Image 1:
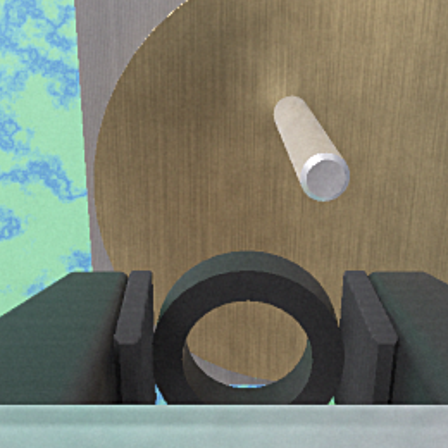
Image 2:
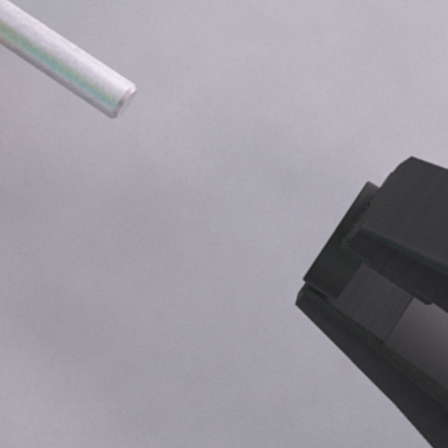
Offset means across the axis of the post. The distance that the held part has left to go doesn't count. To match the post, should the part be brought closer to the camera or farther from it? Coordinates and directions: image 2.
Farther

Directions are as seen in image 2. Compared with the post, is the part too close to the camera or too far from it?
Too close

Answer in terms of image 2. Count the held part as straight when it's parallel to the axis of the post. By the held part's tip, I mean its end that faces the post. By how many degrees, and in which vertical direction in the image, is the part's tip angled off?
2° down

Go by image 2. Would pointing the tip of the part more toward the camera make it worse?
No

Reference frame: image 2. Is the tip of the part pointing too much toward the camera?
No

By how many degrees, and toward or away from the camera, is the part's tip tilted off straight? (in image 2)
2 degrees, away from the camera.

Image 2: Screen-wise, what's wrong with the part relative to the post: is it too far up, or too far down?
It's too far up on the screen.
